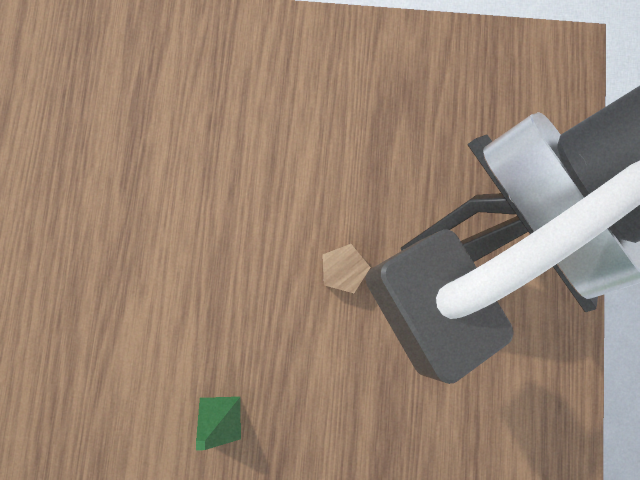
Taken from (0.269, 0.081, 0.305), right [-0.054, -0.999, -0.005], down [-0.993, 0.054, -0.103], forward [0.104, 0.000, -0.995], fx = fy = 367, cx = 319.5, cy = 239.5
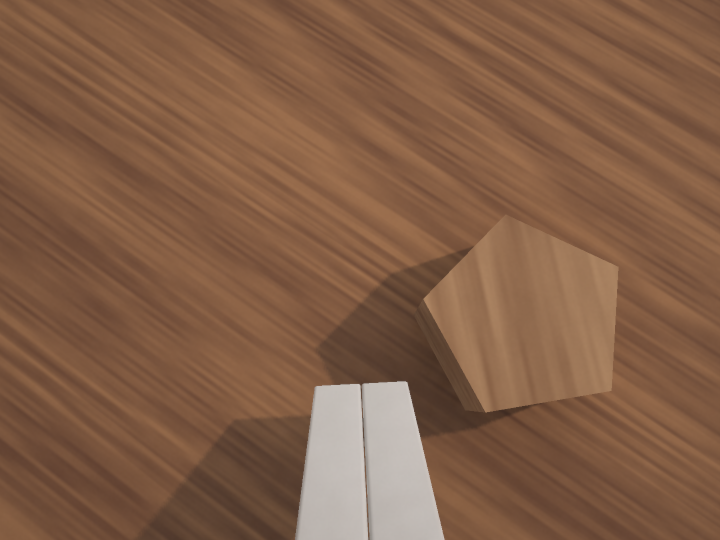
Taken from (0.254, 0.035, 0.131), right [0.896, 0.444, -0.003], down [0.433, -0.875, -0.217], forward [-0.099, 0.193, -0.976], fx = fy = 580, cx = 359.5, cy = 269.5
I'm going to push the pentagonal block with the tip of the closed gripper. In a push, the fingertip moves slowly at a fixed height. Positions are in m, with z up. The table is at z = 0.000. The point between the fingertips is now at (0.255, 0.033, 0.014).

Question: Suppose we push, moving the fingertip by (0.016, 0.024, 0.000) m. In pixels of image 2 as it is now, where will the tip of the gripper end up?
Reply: (488, 333)

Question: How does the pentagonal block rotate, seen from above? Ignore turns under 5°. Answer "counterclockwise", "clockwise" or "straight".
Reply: straight
